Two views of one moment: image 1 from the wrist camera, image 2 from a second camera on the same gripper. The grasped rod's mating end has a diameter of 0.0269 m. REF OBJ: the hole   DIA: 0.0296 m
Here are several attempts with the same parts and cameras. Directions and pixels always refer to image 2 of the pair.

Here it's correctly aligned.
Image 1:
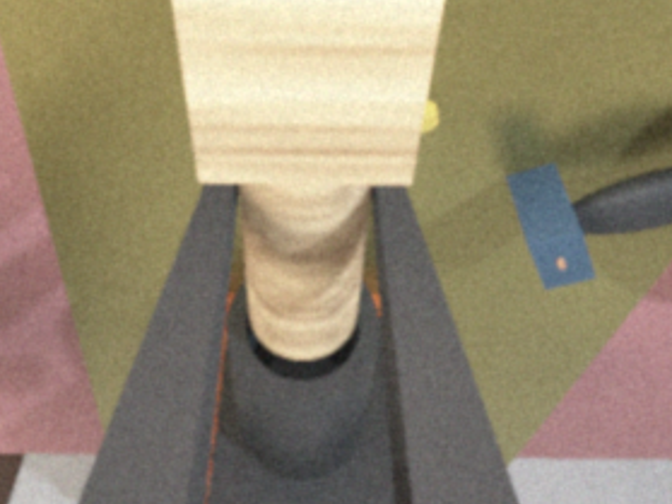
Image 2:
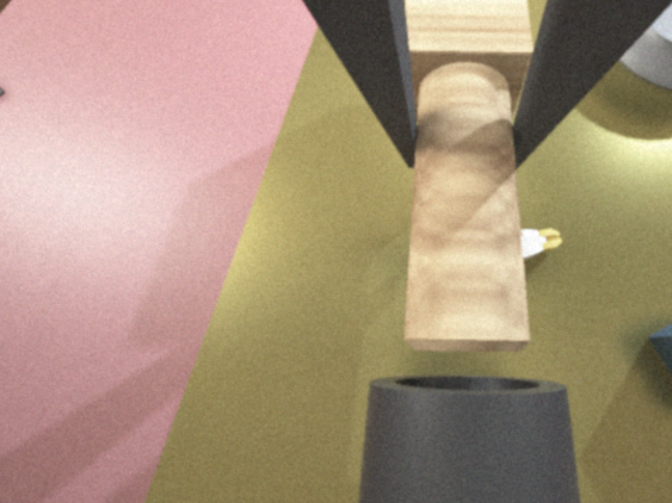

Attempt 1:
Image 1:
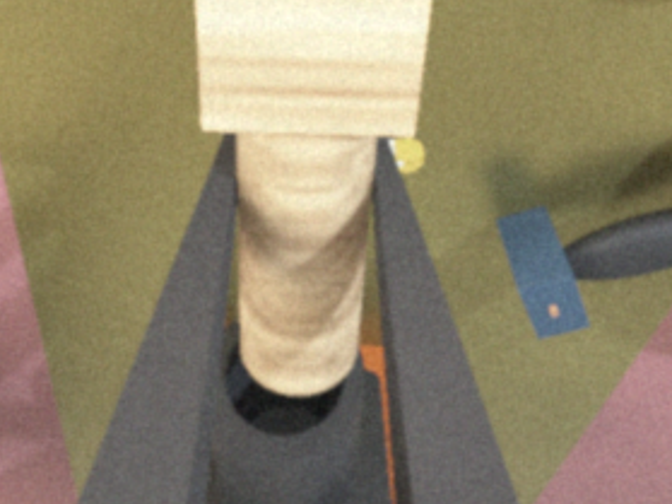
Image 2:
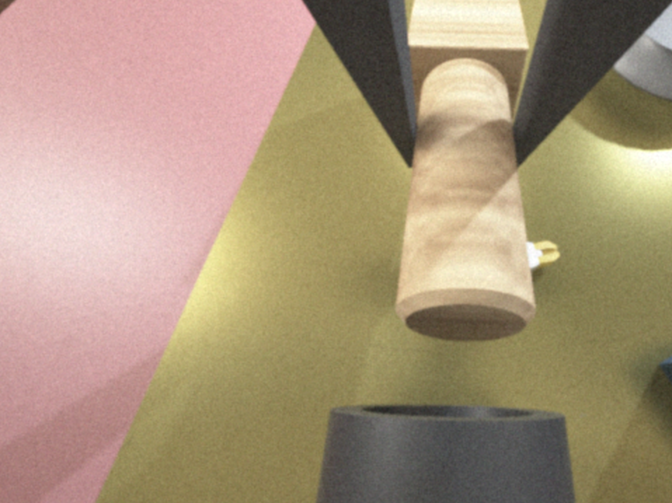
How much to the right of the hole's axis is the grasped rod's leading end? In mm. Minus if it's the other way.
+3.2

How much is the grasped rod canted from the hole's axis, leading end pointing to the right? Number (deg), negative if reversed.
0

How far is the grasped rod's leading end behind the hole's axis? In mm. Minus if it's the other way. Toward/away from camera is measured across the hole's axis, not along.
-1.7

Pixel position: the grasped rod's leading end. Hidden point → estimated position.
(465, 325)

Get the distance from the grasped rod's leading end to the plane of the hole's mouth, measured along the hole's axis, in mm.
13.5 mm

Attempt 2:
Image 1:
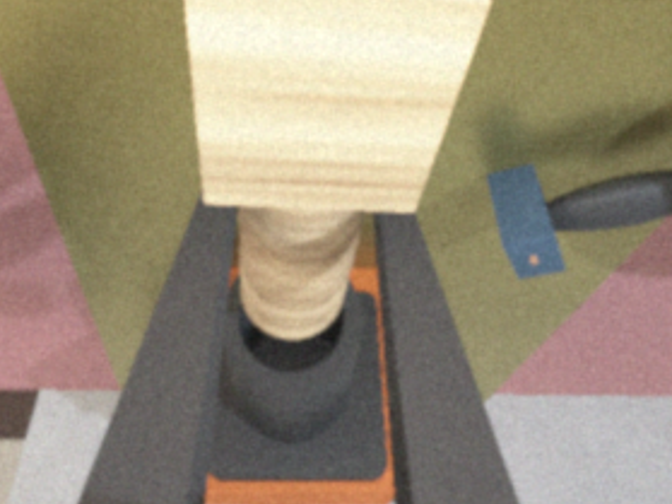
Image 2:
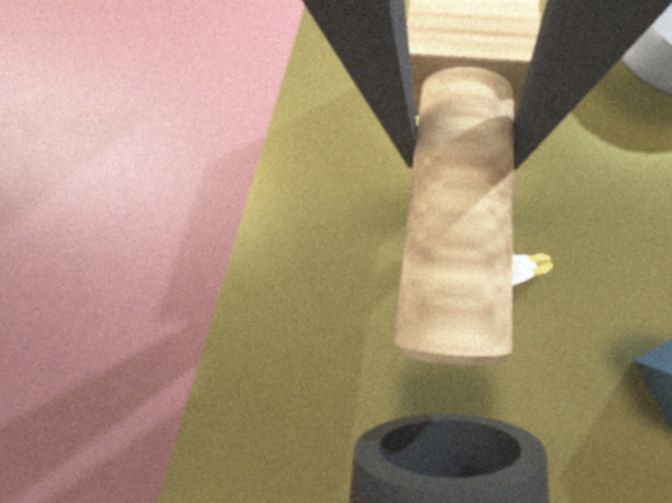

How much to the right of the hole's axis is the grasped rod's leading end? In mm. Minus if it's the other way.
+0.3

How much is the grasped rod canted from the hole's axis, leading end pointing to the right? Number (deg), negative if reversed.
-3

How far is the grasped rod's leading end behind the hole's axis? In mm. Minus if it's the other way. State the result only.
+0.5

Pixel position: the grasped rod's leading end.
(451, 354)

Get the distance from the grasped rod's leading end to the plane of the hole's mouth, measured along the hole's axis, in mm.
16.5 mm

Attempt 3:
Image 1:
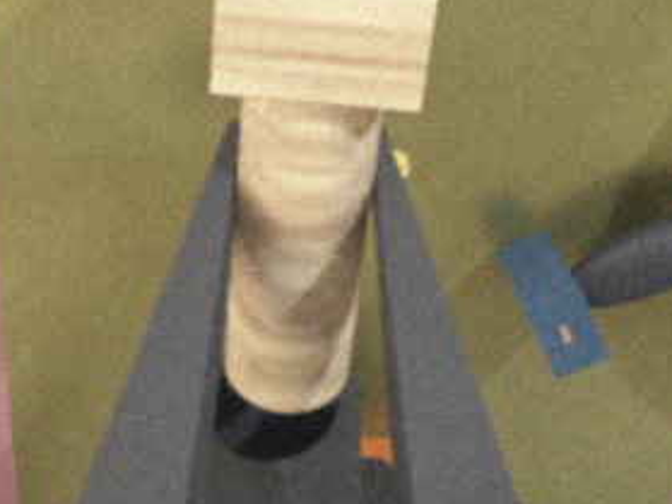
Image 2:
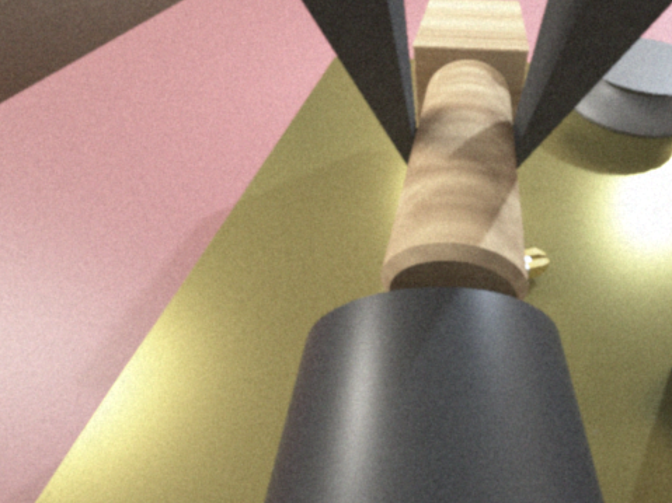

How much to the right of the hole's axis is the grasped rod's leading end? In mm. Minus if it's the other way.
+3.3

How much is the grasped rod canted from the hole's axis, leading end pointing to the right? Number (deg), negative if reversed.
-7

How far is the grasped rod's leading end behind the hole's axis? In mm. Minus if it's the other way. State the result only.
-0.2

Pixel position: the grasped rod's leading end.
(452, 297)

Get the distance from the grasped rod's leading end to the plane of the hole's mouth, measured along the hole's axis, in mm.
9.1 mm
